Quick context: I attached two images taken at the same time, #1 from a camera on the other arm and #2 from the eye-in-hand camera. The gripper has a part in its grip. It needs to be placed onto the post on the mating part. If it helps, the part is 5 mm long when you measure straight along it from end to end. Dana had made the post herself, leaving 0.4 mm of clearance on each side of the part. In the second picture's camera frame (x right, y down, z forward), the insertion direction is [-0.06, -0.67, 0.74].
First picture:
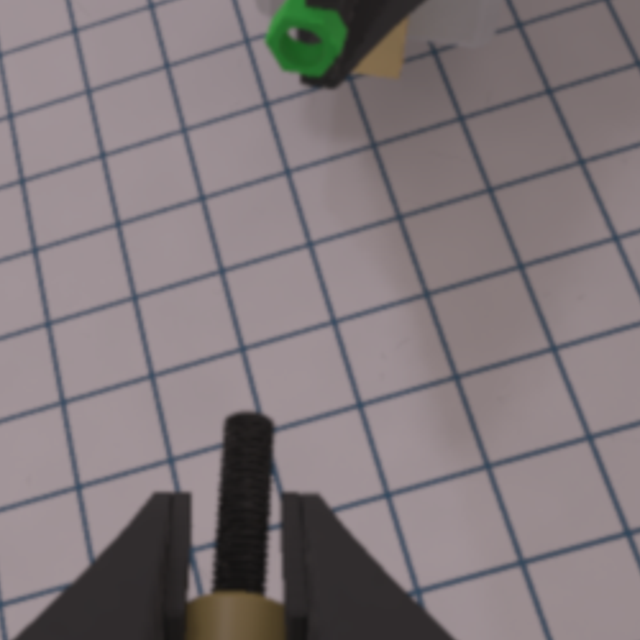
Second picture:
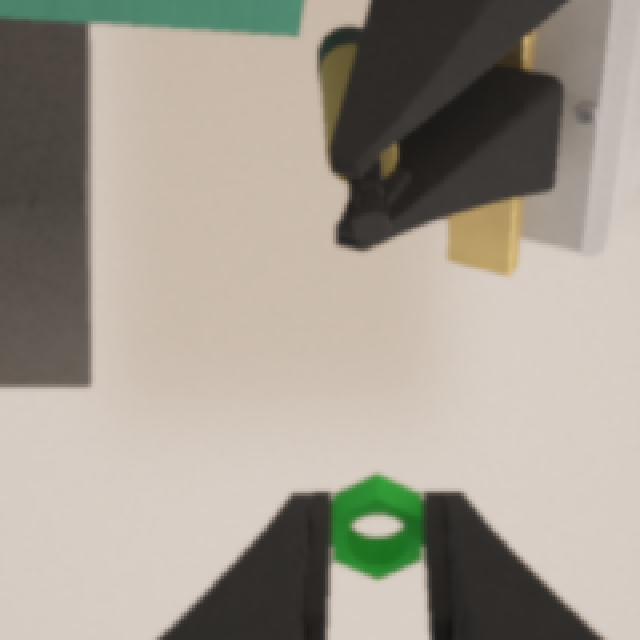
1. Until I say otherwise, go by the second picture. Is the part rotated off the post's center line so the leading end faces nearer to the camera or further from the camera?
further
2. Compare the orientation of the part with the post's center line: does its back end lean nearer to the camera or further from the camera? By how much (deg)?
nearer, 10°
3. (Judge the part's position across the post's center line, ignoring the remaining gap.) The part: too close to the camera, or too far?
Too close
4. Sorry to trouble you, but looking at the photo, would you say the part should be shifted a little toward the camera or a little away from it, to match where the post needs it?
away
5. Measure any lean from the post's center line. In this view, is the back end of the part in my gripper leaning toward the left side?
Yes
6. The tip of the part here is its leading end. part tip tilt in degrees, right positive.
3
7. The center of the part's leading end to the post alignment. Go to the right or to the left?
right
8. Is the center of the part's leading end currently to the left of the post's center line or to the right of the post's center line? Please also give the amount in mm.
left, 3.5 mm
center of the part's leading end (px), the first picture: [301, 48]
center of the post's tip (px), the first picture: [249, 422]
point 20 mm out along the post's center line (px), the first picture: [258, 277]
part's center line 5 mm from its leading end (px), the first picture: [308, 25]
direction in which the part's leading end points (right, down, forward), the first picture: [-0.23, 0.83, -0.51]
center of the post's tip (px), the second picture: [371, 229]
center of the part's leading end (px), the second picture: [377, 512]
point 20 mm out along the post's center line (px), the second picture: [381, 307]
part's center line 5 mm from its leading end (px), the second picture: [377, 540]
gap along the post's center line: 62.9 mm
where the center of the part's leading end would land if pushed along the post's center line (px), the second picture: [345, 208]
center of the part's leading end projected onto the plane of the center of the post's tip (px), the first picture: [283, 439]
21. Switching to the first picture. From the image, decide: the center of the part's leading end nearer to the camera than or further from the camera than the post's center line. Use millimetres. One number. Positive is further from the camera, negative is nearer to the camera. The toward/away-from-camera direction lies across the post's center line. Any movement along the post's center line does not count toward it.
3.7
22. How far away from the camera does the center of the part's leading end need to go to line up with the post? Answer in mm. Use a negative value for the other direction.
-3.7
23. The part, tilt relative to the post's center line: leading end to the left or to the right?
left
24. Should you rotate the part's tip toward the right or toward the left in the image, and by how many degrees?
Toward the right, 10°
